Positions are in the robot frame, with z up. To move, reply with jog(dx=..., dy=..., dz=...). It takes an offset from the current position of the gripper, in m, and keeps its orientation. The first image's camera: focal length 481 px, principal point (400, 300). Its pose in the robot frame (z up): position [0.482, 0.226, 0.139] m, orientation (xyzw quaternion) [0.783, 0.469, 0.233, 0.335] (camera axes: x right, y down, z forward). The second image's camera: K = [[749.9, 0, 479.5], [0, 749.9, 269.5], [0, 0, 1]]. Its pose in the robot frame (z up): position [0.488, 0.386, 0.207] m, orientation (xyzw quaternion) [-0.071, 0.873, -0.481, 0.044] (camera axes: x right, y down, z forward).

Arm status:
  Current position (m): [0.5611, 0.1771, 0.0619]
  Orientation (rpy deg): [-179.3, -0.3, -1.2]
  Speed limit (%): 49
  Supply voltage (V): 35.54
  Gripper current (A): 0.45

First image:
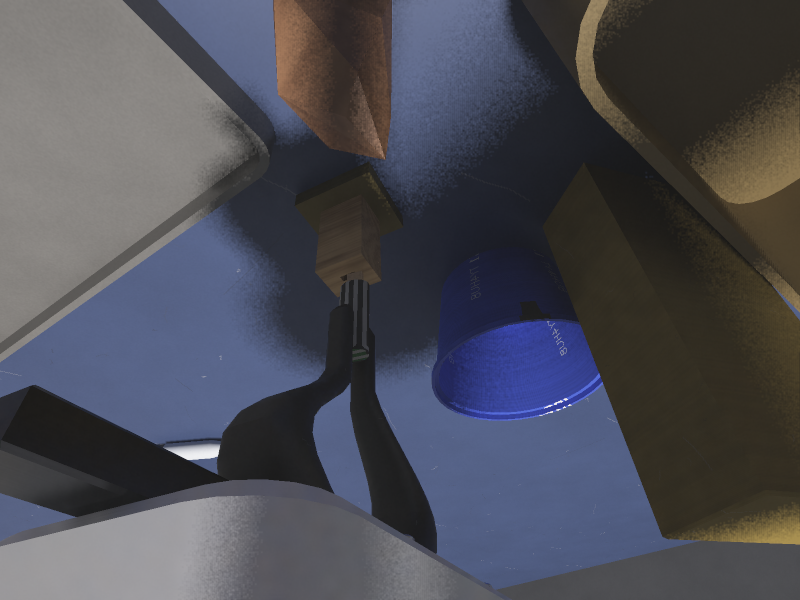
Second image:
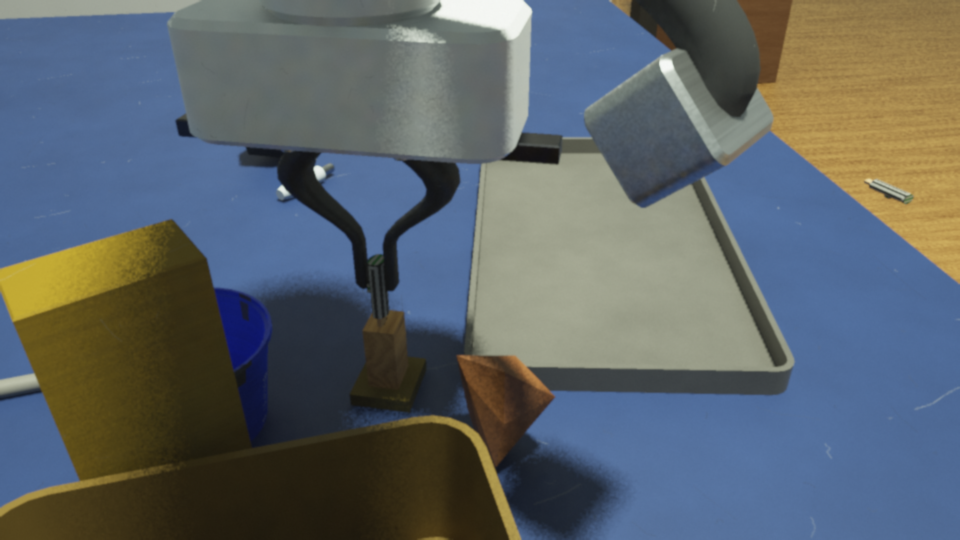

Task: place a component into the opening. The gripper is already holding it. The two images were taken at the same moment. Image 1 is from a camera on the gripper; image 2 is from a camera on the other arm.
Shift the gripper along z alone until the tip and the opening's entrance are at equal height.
jog(dx=0.0000, dy=0.0000, dz=-0.0002)
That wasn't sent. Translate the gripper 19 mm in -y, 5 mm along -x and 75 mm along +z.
jog(dx=-0.0050, dy=-0.0190, dz=0.0750)
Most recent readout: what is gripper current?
0.45 A
